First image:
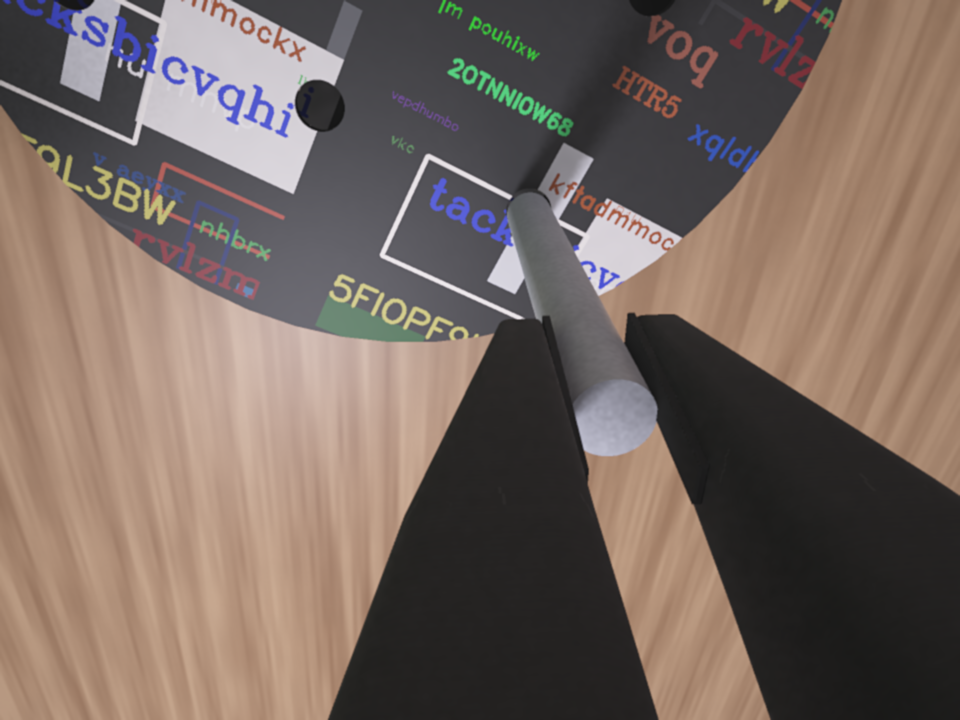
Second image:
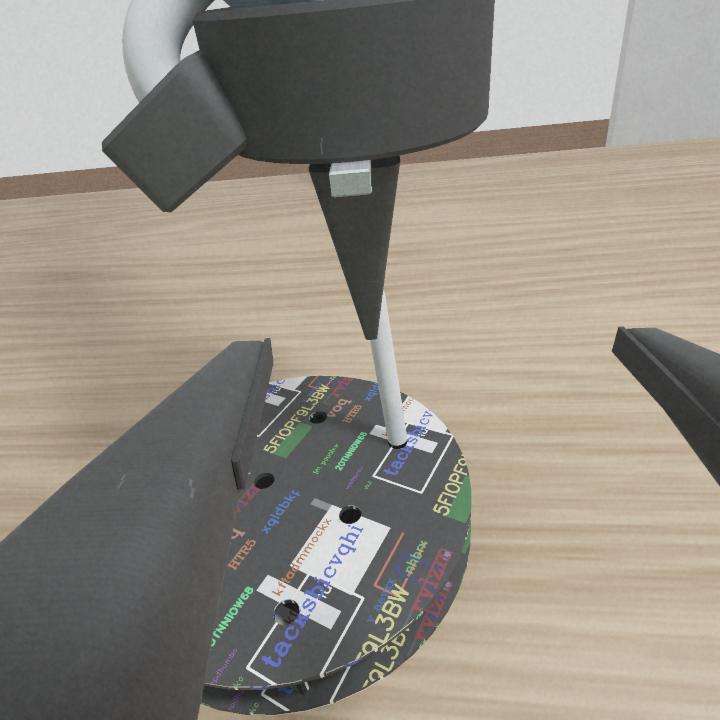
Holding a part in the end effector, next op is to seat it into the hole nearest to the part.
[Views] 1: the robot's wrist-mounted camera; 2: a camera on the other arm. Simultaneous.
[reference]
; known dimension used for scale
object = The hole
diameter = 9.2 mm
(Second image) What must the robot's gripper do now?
Swing the part's back end 3 deg right, pivoting on its tip. Then slide it straight in.
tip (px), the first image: (529, 214)
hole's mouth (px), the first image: (528, 211)
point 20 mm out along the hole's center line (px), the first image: (539, 246)
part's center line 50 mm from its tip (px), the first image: (570, 315)
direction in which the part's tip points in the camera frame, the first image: [-0.04, -0.46, 0.89]
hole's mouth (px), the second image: (397, 441)
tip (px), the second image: (397, 438)
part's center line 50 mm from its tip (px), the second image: (382, 349)
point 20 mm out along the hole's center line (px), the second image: (394, 409)
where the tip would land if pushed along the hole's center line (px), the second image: (397, 441)
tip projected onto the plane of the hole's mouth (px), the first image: (528, 211)
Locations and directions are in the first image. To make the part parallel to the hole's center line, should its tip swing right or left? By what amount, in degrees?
right, 1 deg
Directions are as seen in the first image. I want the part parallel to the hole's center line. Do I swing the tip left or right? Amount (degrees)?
right, 1 deg
